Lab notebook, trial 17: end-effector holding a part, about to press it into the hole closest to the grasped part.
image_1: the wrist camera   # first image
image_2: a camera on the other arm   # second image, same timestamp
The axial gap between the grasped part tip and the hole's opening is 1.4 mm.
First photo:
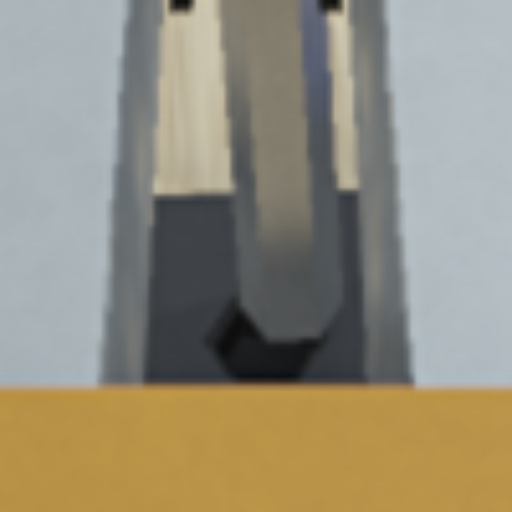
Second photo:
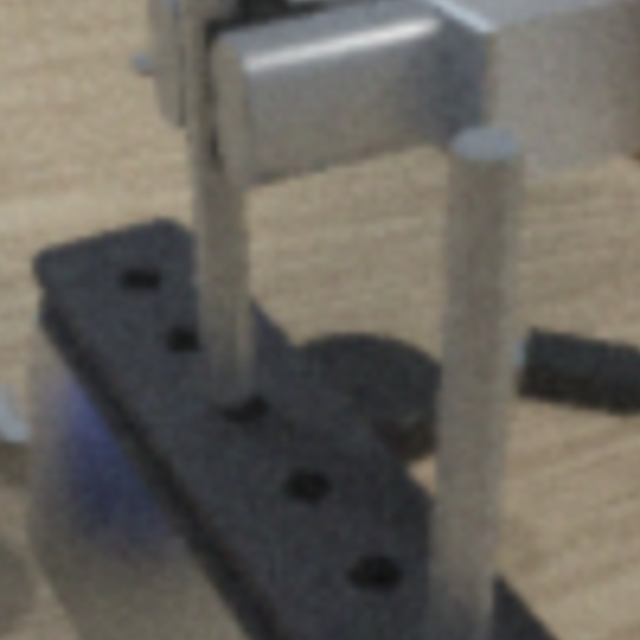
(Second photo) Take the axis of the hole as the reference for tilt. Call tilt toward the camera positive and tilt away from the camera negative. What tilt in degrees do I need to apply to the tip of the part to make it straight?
+2°
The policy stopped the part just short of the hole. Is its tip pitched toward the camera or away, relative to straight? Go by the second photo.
Its tip is pitched away from the camera.
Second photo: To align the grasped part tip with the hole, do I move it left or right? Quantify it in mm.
Right, 2.5 mm
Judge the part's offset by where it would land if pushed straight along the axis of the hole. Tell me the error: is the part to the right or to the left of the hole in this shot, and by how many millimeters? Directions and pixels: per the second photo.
To the left, 2.5 millimeters
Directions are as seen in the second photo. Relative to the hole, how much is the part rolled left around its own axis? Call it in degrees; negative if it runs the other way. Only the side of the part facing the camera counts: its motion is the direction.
0
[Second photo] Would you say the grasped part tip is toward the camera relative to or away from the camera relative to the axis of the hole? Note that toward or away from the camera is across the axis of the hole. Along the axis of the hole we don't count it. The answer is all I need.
Away
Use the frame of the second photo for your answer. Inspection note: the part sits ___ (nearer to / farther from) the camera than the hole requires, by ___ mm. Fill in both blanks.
Farther from, 1.3 mm
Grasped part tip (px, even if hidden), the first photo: (292, 307)
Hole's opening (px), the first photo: (265, 338)
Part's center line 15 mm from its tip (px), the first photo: (283, 168)
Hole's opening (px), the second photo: (244, 405)
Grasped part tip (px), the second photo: (228, 394)
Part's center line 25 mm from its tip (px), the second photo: (222, 260)
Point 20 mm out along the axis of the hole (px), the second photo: (240, 298)
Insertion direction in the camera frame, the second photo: [0.13, 0.86, 0.49]
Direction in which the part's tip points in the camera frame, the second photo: [0.13, 0.85, 0.51]
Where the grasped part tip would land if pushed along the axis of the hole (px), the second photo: (228, 401)
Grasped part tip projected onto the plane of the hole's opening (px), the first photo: (292, 320)
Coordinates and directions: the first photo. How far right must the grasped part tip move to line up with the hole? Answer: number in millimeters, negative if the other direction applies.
-2.2
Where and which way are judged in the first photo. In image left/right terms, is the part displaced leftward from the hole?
No
